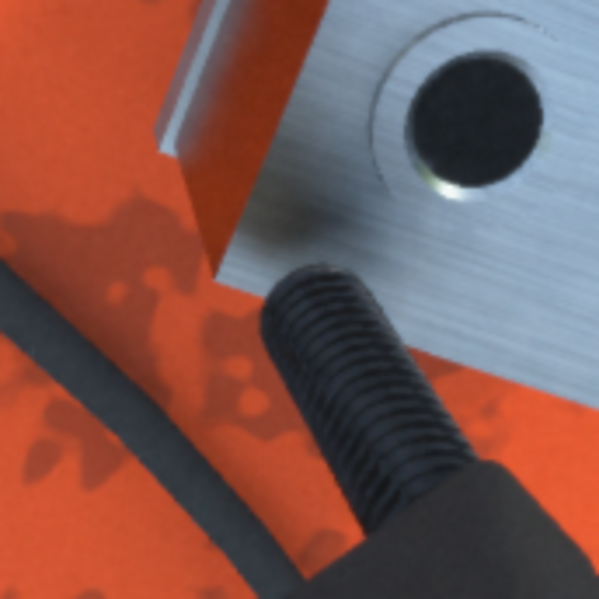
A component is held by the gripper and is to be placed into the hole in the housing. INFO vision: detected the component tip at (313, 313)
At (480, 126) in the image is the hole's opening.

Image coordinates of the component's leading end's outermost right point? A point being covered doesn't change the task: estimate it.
(368, 308)

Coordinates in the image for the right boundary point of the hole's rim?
(545, 125)

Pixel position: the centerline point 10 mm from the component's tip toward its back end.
(359, 391)

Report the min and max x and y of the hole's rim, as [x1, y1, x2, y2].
[414, 60, 545, 190]

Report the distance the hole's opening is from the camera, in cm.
12.0 cm

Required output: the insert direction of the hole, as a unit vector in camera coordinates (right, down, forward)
[-0.07, -0.43, 0.90]

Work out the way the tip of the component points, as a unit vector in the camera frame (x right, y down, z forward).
[-0.20, -0.54, 0.82]

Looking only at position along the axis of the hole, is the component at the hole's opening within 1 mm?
no

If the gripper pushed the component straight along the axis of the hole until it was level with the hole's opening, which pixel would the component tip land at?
(295, 270)

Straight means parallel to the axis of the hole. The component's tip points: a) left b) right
a

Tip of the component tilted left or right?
Left

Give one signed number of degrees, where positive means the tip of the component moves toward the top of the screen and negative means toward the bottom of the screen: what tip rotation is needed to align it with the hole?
-8

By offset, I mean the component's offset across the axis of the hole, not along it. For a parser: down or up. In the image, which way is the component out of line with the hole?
down

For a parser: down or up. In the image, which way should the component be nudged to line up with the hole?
up
